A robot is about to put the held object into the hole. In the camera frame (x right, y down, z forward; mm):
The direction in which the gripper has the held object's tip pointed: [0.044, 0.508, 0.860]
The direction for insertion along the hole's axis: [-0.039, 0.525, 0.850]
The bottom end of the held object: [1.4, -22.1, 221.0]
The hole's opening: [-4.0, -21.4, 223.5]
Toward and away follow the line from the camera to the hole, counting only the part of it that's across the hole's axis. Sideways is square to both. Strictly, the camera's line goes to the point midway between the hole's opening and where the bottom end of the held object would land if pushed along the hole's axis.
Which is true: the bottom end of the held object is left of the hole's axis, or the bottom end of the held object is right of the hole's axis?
Right
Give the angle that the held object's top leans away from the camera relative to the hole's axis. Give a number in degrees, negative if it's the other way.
-1
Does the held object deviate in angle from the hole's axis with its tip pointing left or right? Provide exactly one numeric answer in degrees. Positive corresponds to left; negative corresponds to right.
-5
